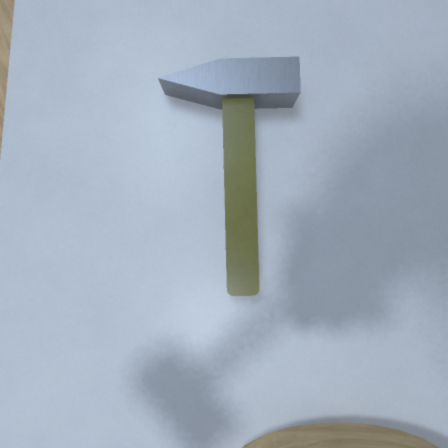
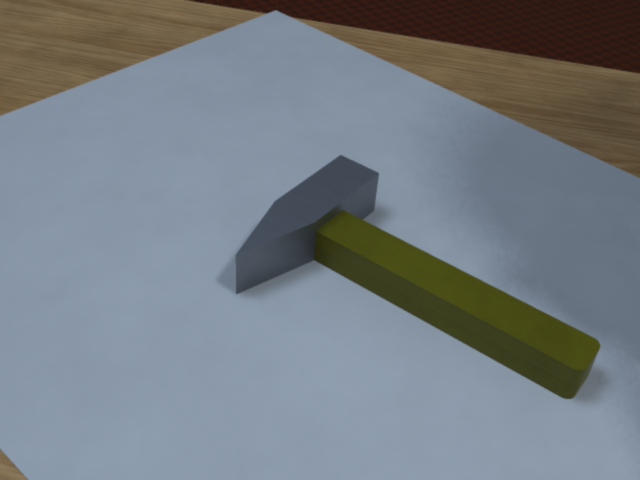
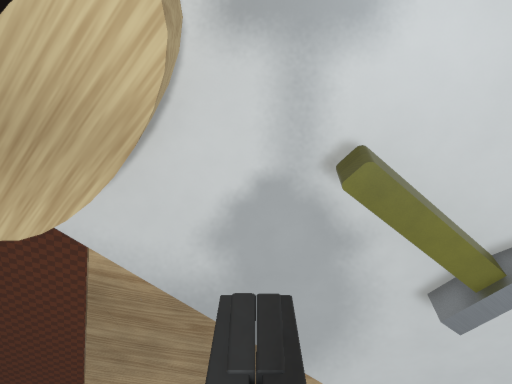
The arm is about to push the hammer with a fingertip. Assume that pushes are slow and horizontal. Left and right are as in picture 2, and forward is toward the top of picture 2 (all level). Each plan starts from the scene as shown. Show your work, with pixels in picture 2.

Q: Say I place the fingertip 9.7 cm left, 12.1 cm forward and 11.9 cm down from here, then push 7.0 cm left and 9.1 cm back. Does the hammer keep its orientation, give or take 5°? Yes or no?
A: Center of mass: (323, 222)
Path: (480, 225) to (370, 334)
Looking along the push, its line passes 7.1 cm left of the center of mass.
Pushing on the left turns it clockwise.
Answer: No

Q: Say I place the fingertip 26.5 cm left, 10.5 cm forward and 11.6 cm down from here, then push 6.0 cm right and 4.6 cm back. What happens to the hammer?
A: Center of mass: (323, 222)
Path: (190, 224) to (296, 285)
Looking along the push, its line passes 5.6 cm right of the center of mass.
Pushing on the right turns it counterclockwise.
Answer: It slides, and turns counterclockwise by about 35° (seen from above).
